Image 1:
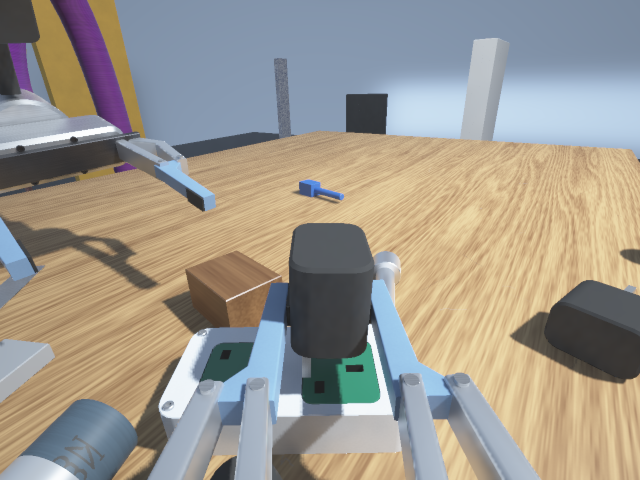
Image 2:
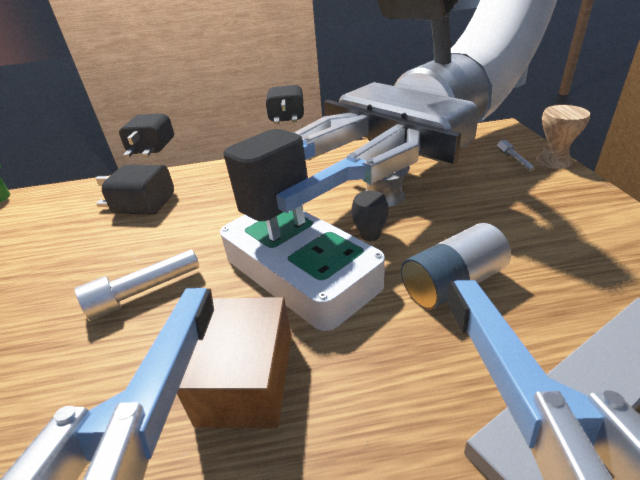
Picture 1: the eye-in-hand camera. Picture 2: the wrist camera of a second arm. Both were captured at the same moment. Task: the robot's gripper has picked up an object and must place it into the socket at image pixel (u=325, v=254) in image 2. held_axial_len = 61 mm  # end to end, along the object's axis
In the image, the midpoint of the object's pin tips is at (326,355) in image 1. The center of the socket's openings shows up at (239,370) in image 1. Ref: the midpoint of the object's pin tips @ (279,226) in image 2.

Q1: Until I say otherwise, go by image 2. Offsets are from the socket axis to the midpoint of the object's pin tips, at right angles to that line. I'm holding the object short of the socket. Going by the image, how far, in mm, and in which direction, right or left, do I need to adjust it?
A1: 28 mm, right

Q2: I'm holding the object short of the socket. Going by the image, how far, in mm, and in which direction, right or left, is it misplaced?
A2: 28 mm, left

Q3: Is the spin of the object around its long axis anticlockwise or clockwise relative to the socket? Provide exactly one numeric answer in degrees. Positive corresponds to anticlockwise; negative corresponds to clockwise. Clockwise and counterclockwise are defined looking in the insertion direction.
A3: 1

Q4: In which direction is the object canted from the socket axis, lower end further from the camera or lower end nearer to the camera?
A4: nearer

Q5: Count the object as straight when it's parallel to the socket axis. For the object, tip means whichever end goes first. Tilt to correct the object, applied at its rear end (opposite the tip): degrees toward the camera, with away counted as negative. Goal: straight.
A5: 2°

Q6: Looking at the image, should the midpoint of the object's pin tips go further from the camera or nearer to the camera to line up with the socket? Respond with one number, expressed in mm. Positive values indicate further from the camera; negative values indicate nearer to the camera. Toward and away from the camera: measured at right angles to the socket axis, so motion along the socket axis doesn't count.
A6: -32

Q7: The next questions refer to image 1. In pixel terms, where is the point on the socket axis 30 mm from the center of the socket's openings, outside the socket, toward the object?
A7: (231,320)

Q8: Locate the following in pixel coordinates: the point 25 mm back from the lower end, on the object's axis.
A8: (327,313)

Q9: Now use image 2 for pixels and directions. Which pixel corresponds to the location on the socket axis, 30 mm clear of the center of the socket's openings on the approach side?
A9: (321,215)

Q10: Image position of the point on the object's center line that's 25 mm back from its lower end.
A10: (272,194)

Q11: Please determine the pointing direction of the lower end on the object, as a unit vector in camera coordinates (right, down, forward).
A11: [0.11, 0.82, 0.57]

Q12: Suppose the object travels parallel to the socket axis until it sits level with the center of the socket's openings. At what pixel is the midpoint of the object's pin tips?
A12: (280,231)

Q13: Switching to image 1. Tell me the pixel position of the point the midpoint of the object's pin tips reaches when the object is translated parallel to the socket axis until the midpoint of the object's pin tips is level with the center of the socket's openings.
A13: (326,363)

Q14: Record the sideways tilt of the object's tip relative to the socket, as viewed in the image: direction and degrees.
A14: Left, 2°
